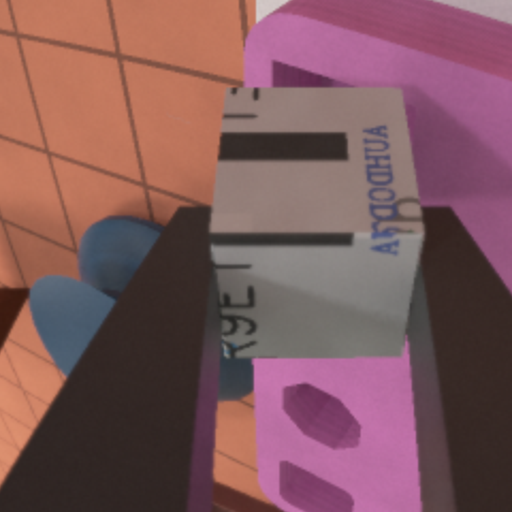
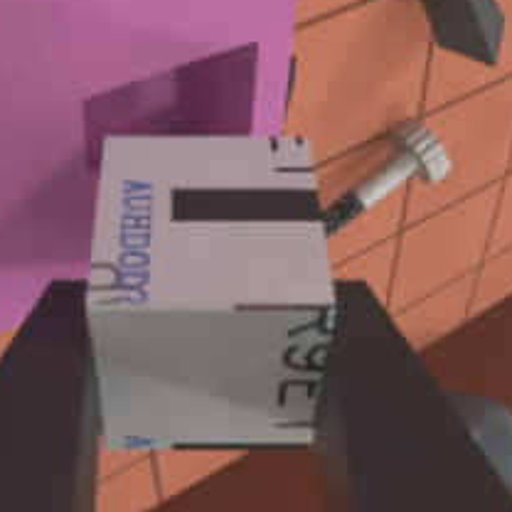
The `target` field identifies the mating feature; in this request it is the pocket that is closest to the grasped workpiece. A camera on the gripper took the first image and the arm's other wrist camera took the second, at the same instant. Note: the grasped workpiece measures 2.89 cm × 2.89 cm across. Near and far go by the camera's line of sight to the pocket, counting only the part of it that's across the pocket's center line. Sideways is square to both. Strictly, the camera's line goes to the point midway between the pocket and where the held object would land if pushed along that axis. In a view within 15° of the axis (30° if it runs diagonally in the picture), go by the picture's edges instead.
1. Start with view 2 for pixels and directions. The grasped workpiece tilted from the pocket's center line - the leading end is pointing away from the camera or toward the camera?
Away
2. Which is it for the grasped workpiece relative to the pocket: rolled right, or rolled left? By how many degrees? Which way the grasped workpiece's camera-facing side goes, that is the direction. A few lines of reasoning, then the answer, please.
Across its leading end, its midline runs from [114, 212] to [297, 212]
Matched to the pocket, that would run from [114, 212] to [297, 212]
So it's rolled about 0°
Answer: 0°
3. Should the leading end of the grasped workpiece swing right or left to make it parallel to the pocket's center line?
Left
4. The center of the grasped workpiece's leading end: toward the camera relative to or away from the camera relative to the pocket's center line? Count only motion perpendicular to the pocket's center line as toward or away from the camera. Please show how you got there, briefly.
View 2: leading end at [205, 211], pocket at [173, 145]
View 1: leading end at [312, 152], pocket at [337, 148]
Let g be the gap along the axis, d the offset away from view 2's camera, and s the offset to the right in view 2
s ≈ -3.1 mm
In view 2 it looks 10.8 mm out along the axis: 0.76 g + 0.65 d + 0.01 s = 10.8
In view 1 it looks 3.6 mm out along the axis: 0.69 g - 0.33 d + 0.65 s = 3.6
Solving: g = 10.3 mm, d = 4.6 mm
Answer: Away
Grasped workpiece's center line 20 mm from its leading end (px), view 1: [314, 233]
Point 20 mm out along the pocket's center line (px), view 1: [281, 205]
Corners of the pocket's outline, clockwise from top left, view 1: [272, 59], [417, 106], [400, 235], [272, 184]
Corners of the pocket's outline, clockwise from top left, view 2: [81, 99], [259, 40], [247, 183], [93, 246]
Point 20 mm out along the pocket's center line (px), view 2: [245, 224]
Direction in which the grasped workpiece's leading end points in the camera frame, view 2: [0.00, -0.74, 0.67]
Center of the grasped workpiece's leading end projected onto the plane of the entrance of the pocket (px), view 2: [171, 172]
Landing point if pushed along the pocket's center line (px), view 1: [340, 125]
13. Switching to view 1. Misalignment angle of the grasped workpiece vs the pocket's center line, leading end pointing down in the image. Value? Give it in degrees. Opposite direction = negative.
-29
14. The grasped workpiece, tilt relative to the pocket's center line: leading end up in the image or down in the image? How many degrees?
29° up
